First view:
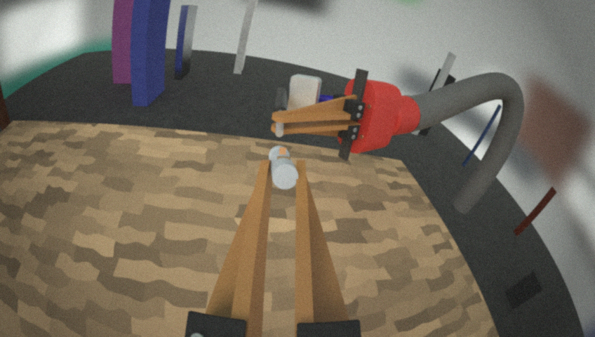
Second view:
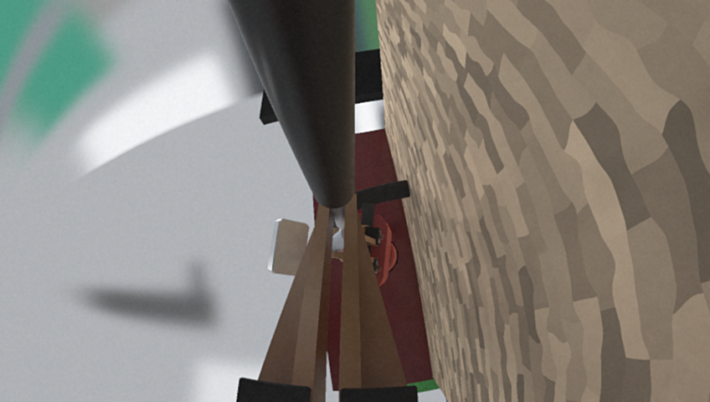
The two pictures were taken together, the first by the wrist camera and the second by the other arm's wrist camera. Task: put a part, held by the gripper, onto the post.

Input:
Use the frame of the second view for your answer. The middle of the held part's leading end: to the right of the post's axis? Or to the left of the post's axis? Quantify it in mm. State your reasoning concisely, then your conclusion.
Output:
Leading end at [351, 233], post at [342, 223]
Gap along the axis ≈ 25.9 mm
Pushed straight on, it lands at [350, 224]
Its miss has a component of 8.8 px right
Scale that way ≈ 1.98 px/mm
Offset = 8.8 / 1.98 = 4.4 mm
Answer: 4.4 mm right
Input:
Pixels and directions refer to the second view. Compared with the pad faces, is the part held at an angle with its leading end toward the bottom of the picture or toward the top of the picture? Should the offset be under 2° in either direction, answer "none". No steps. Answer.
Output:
Up
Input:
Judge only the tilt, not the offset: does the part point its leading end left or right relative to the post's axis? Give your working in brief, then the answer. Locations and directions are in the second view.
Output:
Leading end at [351, 233]
30 mm back along its center line: [338, 241]
If it were straight, that would be at [352, 240]
The difference has a component of 13.3 px left
At about 1.4 px/mm, that's 13.3 / 1.4 = 9.5 mm
Its rear end leans asin(9.5 / 30) = 18° that way, so its leading end points right
Answer: Right
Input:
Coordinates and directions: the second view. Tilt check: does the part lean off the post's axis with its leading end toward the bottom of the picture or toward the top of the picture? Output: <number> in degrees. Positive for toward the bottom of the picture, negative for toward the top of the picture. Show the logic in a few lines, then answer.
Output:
Leading end at [351, 233]
30 mm back along its center line: [338, 241]
If it were straight, that would be at [352, 240]
The difference has a component of 2.0 px toward the bottom of the picture
At about 1.38 px/mm, that's 2.0 / 1.38 = 1.4 mm
Its rear end leans asin(1.4 / 30) = 3° that way, so its leading end points toward the top of the picture
Answer: -3
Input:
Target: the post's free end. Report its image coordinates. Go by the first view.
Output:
[279, 133]
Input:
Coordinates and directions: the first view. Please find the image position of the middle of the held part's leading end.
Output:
[278, 155]
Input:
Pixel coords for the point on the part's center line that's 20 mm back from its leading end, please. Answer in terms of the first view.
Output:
[280, 162]
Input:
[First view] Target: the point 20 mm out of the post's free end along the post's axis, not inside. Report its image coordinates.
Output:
[278, 145]
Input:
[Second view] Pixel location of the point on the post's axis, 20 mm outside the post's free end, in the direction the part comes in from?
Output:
[343, 230]
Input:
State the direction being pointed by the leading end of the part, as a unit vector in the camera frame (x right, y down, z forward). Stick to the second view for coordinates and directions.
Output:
[0.32, -0.32, -0.89]
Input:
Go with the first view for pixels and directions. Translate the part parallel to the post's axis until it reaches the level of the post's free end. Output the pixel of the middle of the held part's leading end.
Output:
[279, 139]
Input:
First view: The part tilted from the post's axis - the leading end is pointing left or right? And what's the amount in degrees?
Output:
3° left
